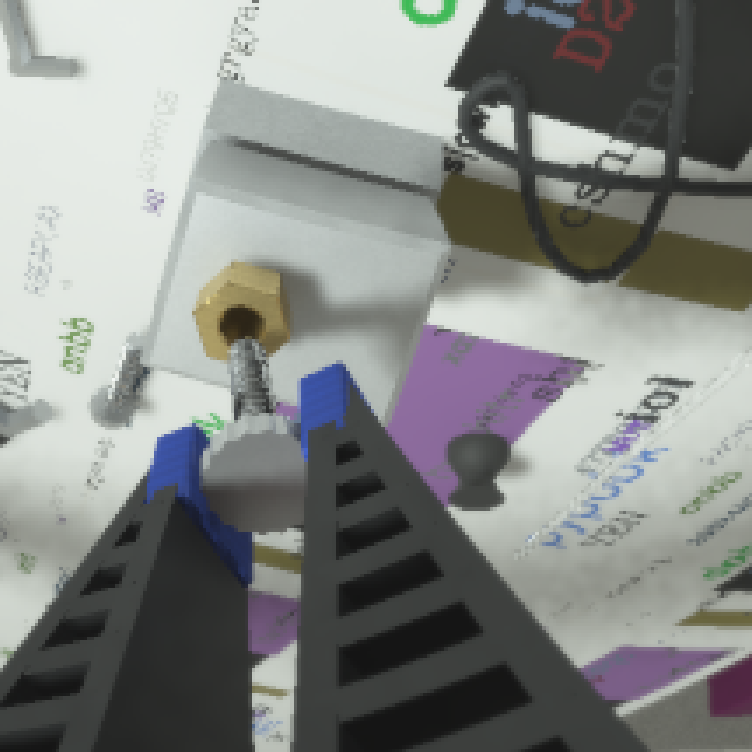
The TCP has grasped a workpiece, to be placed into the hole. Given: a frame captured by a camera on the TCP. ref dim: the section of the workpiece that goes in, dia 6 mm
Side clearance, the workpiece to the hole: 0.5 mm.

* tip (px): x=247, y=354
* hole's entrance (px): x=241, y=327
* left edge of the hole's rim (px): x=219, y=324
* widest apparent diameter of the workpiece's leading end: 36 px
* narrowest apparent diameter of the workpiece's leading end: 32 px
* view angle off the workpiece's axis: 20°
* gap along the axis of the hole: 2.8 mm
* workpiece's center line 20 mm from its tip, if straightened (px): x=238, y=412
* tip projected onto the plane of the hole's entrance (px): x=248, y=347
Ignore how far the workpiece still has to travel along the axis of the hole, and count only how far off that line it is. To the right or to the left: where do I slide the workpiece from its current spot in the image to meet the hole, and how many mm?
To the left, 1.6 mm
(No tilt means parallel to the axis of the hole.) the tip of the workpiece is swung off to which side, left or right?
left
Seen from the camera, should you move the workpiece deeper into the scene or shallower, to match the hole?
Shallower
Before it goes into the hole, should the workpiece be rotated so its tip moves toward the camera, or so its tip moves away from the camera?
It should be rotated so its tip moves toward the camera.
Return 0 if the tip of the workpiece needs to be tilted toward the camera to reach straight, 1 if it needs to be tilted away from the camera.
0
